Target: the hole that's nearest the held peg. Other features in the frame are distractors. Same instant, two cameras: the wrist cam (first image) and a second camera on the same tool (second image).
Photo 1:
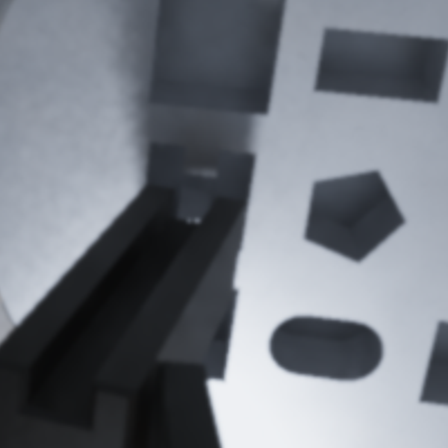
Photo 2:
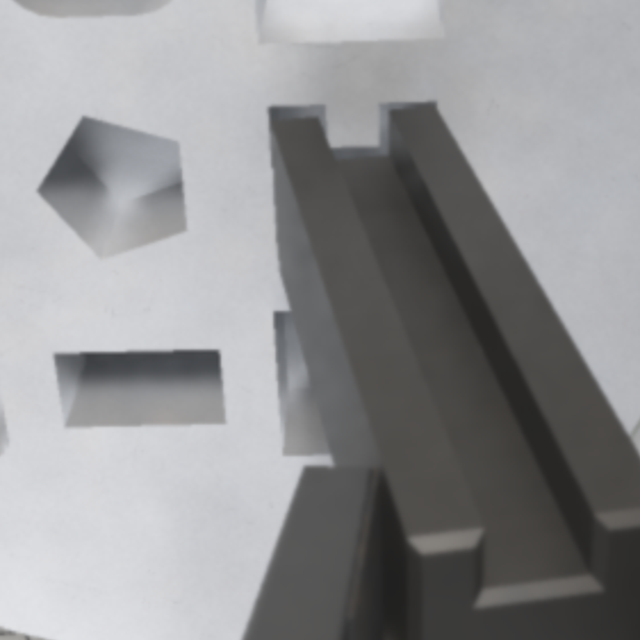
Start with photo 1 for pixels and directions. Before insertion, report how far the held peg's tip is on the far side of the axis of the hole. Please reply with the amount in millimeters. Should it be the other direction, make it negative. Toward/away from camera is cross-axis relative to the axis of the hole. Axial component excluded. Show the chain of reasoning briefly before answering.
Photo 1: tip at (190, 239), hole at (196, 197)
Photo 2: tip at (354, 186), hole at (354, 182)
Let g be the gap along the axis, d the offset away from photo 1's camera, and s the offset to the right in photo 1
s ≈ -0.3 mm
In photo 1 it looks 10.7 mm out along the axis: 0.34 g + 0.94 d = 10.7
In photo 2 it looks 0.7 mm out along the axis: 0.38 g - 0.92 d + 0.06 s = 0.7
Solving: g = 15.7 mm, d = 5.7 mm
Answer: +5.7
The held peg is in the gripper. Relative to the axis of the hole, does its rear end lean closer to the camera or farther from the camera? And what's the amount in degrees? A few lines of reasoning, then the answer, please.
Tip at (190, 239)
50 mm back along its center line: (142, 311)
If it were straight, that would be at (181, 326)
The difference has a component of 8.4 px closer to the camera
At about 4.13 px/mm, that's 8.4 / 4.13 = 2.0 mm
Its rear end leans asin(2.0 / 50) = 2° that way, so its tip points farther from the camera
Answer: 2° closer
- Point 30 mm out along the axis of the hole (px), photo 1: (191, 239)
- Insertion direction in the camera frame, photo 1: [0.16, -0.41, 0.90]
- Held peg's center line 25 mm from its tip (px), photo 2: (382, 255)
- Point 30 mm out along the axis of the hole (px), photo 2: (353, 256)
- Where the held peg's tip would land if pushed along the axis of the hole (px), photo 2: (354, 151)
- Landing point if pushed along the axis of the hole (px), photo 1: (193, 217)
